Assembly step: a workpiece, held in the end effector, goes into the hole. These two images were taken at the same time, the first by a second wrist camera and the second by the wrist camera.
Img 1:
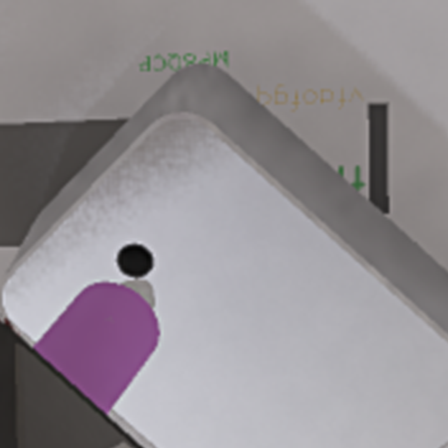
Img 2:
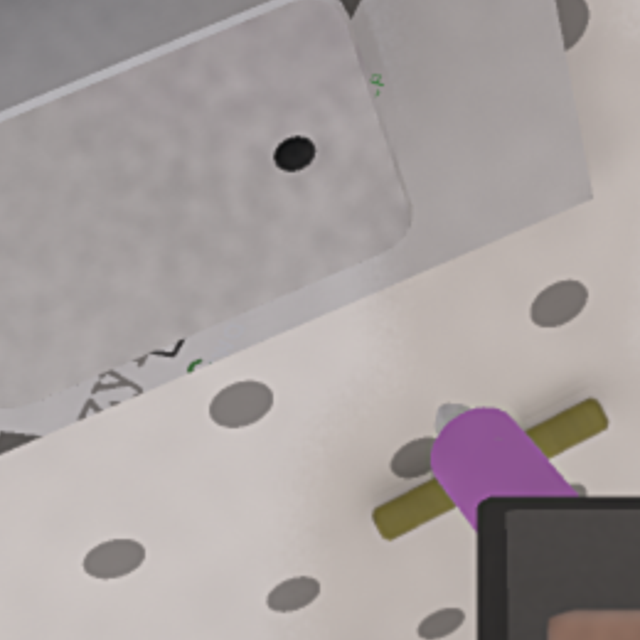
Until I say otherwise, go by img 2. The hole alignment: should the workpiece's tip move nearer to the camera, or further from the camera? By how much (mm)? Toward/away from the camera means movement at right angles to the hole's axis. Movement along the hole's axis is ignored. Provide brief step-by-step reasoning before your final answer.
Img 2: tip at (446, 412), hole at (294, 154)
Img 1: tip at (143, 288), hole at (135, 260)
Let g be the gap along the axis, d the offset away from img 2's camera, and s the offset to the right in img 2
s ≈ 2.3 mm
In img 2 it looks 27.3 mm out along the axis: 0.63 g + 0.77 d - 0.01 s = 27.3
In img 1 it looks 2.2 mm out along the axis: 0.4 g - 0.86 d - 0.32 s = 2.2
Solving: g = 30.3 mm, d = 10.7 mm
Final answer: nearer, 10.7 mm
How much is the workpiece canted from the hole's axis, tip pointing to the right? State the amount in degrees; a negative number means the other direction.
-7
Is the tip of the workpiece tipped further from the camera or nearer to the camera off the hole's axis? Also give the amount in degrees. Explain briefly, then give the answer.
Tip at (446, 412)
10 mm back along its center line: (489, 466)
If it were straight, that would be at (484, 490)
The difference has a component of 15.9 px nearer to the camera
At about 6.61 px/mm, that's 15.9 / 6.61 = 2.4 mm
Its rear end leans asin(2.4 / 10) = 14° that way, so its tip points further from the camera
Final answer: further, 14°
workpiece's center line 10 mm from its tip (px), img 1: (102, 340)
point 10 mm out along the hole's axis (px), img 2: (323, 214)
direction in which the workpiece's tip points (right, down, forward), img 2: [-0.39, -0.46, 0.79]
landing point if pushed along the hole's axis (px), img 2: (349, 216)
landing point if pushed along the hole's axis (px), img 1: (178, 182)
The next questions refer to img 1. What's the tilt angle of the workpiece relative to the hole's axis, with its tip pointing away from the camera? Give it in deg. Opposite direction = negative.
-10
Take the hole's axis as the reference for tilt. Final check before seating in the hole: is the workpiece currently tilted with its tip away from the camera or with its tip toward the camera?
It is tilted with its tip 10° toward the camera.
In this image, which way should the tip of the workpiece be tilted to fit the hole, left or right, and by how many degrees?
Left, 12 degrees
